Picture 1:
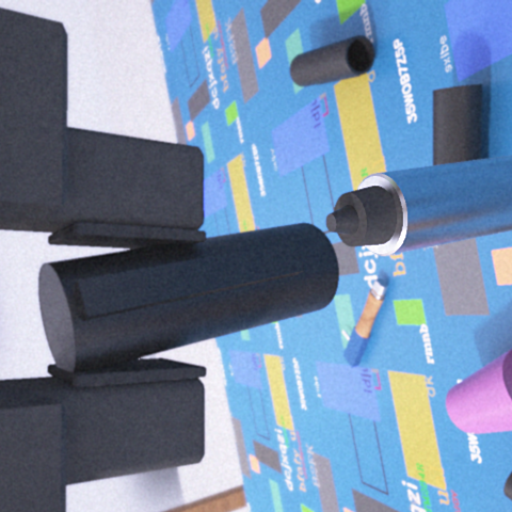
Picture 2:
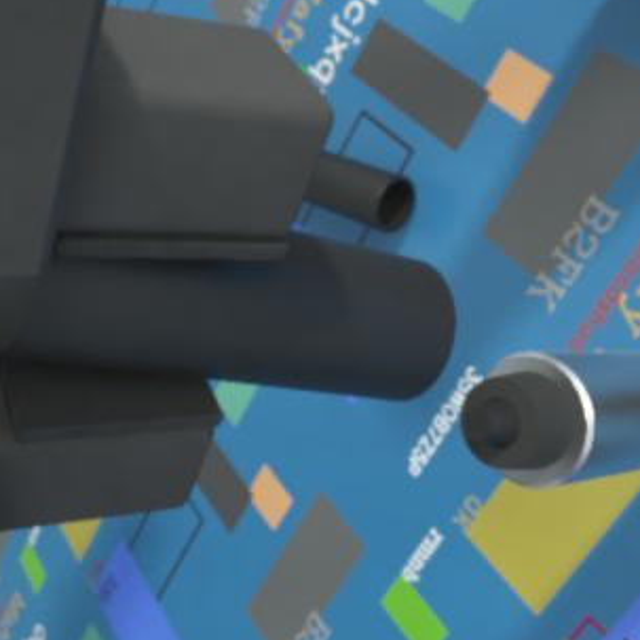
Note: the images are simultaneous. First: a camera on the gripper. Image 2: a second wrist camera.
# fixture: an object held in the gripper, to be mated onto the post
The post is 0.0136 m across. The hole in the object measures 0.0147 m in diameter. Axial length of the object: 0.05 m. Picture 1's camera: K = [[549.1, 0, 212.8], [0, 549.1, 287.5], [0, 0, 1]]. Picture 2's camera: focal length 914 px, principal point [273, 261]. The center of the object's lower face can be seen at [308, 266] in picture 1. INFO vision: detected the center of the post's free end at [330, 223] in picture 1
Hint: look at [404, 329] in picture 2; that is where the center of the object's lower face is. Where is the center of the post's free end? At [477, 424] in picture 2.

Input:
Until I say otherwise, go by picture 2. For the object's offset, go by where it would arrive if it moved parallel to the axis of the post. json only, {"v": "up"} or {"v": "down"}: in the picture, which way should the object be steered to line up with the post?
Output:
{"v": "down"}
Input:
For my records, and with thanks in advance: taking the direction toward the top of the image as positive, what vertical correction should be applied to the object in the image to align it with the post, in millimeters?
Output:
-12.2 mm
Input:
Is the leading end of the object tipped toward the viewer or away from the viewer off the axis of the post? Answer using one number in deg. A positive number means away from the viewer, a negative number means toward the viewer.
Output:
-7
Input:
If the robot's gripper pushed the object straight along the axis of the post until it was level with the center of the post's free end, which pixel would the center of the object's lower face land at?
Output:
[465, 331]
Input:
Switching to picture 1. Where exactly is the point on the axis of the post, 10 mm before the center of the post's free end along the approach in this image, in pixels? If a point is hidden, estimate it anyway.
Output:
[291, 229]
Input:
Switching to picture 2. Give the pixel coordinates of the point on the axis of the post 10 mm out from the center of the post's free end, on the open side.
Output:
[430, 429]
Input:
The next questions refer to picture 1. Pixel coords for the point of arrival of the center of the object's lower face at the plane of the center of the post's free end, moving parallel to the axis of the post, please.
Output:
[362, 256]
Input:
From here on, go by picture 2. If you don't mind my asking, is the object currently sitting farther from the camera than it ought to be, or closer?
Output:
farther
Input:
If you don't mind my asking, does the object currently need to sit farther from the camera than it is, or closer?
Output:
closer
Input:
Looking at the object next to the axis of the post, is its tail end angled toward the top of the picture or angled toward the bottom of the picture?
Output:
up
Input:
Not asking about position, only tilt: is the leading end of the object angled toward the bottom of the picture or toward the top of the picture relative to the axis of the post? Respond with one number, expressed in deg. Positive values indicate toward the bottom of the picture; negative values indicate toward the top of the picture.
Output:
7
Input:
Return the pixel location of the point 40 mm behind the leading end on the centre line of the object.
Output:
[108, 276]
